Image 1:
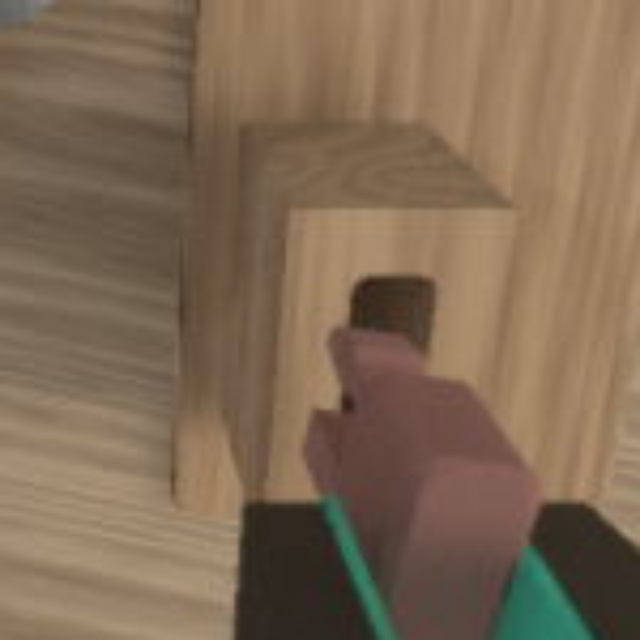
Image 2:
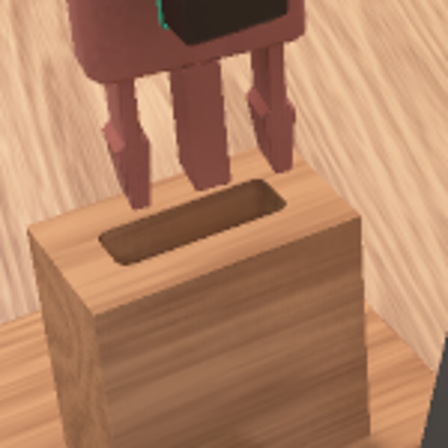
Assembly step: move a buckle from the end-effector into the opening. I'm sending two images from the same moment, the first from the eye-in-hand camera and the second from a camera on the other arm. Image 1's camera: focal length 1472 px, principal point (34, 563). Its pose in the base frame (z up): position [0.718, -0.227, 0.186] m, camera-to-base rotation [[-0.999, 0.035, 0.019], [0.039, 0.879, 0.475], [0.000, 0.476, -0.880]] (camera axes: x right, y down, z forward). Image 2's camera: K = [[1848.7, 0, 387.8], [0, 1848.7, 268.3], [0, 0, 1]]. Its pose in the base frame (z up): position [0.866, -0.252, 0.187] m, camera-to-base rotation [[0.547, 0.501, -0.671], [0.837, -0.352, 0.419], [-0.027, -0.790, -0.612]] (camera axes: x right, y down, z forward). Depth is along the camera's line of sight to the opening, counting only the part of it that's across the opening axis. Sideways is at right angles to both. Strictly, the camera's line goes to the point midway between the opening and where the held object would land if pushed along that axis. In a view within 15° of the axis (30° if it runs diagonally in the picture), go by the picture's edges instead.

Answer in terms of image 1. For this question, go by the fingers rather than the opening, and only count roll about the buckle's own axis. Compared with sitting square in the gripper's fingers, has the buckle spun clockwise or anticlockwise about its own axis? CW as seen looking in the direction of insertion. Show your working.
Across its tip, its midline runs from (305, 428) to (376, 437)
Square in the fingers, that would run from (304, 432) to (377, 432)
So it's rolled about 8° clockwise
Answer: clockwise
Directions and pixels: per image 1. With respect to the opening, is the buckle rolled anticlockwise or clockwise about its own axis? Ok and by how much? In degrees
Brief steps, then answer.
Across its tip, its midline runs from (305, 428) to (376, 437)
Matched to the opening, that would run from (304, 432) to (377, 432)
So it's rolled about 8° clockwise
Answer: 8° clockwise
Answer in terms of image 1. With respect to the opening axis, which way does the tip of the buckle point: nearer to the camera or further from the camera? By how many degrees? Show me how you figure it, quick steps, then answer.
If it were straight, the buckle would be seen about 26° from end-on
It's seen about 26° from end-on
Its tail end leans 26 - 26 = 0°
Answer: 0°
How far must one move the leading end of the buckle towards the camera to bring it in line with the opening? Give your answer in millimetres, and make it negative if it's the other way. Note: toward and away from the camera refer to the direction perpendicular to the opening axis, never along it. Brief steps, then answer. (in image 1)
Image 1: tip at (341, 432), opening at (381, 392)
Image 2: tip at (205, 175), opening at (193, 221)
Let g be the gap along the axis, d the offset away from image 1's camera, and s the offset to the right in image 1
s ≈ -5.3 mm
In image 1 it looks 1.5 mm out along the axis: 0.43 g + 0.9 d + 0.04 s = 1.5
In image 2 it looks 5.6 mm out along the axis: 0.81 g + 0.46 d + 0.36 s = 5.6
Solving: g = 11.2 mm, d = -3.5 mm
Answer: -3.5
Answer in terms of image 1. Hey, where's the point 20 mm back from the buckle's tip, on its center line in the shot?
(384, 526)
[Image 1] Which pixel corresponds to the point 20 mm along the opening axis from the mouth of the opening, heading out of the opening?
(427, 473)
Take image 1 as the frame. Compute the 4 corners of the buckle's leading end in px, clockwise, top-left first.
(331, 325), (405, 335), (350, 533), (281, 524)
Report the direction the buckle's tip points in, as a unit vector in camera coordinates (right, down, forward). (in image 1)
[0.00, -0.48, 0.88]
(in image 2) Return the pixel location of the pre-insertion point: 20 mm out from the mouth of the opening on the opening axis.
(178, 93)
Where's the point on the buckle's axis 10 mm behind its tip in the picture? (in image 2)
(198, 109)
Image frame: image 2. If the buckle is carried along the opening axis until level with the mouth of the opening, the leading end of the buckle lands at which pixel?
(212, 245)
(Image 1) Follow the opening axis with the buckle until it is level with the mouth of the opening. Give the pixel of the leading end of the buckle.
(321, 390)
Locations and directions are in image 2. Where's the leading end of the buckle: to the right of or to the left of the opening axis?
right
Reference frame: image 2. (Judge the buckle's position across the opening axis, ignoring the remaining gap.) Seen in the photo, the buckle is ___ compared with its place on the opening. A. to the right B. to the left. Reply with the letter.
A
